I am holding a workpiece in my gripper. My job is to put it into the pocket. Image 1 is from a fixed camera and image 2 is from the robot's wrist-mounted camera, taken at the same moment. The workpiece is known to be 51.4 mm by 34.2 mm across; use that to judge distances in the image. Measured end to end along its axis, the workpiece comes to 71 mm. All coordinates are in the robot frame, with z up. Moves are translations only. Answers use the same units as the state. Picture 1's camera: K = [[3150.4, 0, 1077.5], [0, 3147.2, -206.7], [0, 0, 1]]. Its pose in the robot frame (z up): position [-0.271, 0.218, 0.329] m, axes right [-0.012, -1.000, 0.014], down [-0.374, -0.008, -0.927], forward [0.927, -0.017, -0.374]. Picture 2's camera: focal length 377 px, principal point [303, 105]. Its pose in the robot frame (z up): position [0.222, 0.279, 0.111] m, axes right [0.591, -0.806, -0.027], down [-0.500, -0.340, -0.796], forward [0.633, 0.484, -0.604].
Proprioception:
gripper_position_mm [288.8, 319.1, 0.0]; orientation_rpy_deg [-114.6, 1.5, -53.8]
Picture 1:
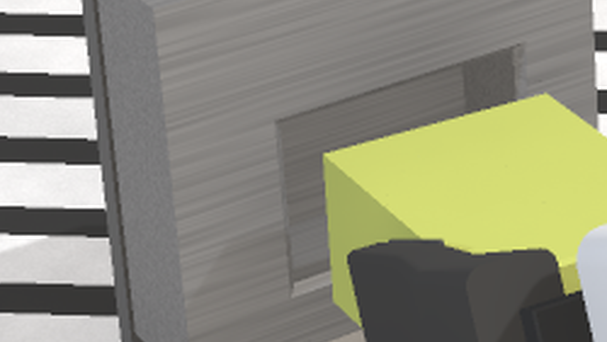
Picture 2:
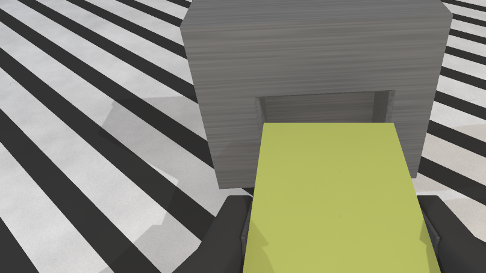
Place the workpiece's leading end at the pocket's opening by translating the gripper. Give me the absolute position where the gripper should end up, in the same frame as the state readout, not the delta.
[299.3, 327.2, 0.6]
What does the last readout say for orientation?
[-114.6, 1.5, -53.8]
